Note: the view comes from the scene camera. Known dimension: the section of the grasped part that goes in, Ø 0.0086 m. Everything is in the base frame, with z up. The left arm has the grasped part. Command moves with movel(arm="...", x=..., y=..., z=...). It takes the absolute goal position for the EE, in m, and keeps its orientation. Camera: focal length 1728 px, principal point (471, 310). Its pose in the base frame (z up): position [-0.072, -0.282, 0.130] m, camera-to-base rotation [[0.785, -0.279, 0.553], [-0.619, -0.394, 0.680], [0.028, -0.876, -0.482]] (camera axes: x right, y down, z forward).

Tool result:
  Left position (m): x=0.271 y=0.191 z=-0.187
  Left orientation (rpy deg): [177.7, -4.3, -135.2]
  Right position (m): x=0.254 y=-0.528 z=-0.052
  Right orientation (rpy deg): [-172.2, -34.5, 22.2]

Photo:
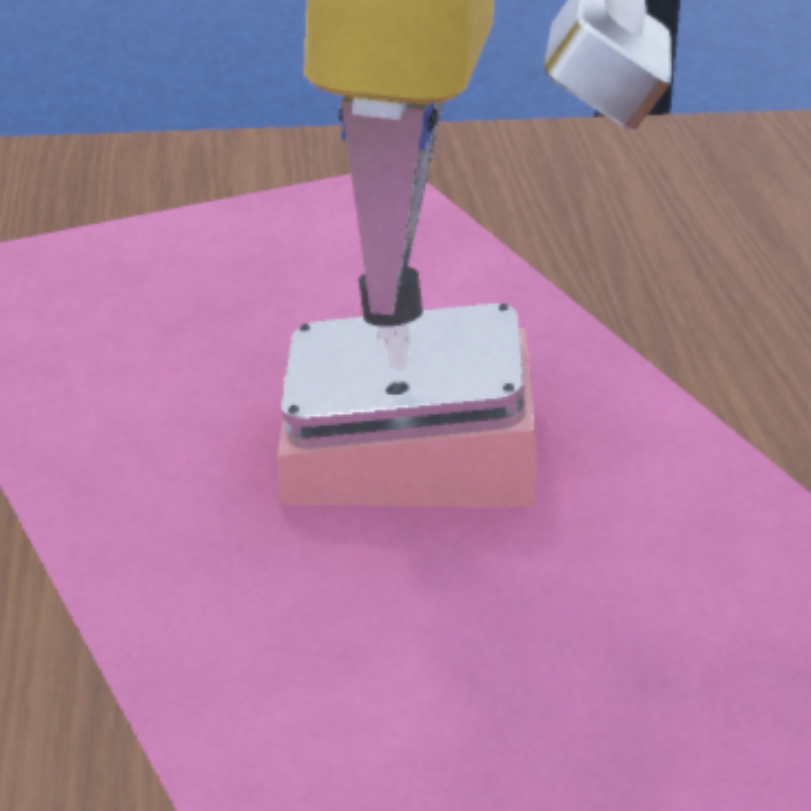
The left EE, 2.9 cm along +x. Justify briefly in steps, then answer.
Now at x=0.271 y=0.191 z=-0.187
Move by x=0.029 y=0.000 z=0.000
x: 0.271 + 0.029 = 0.300
y: 0.191 + 0.000 = 0.191
z: -0.187 + 0.000 = -0.187
Final answer: movel(arm="left", x=0.300, y=0.191, z=-0.187)
